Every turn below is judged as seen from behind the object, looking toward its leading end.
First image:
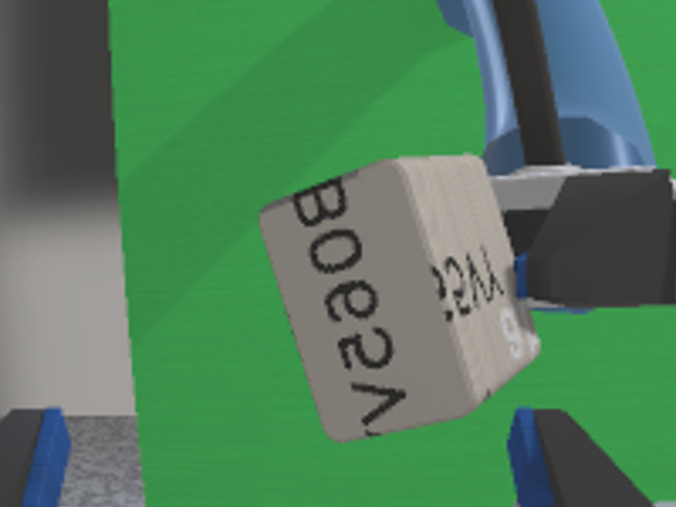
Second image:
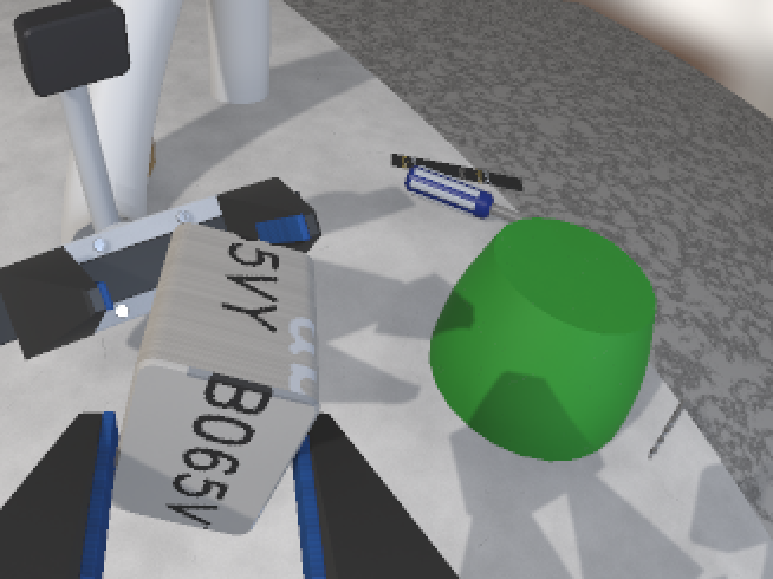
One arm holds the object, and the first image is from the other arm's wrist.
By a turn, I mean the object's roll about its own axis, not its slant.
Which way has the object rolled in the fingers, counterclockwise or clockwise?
clockwise
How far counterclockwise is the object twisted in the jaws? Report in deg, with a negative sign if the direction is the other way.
-14
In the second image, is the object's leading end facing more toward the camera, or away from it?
away
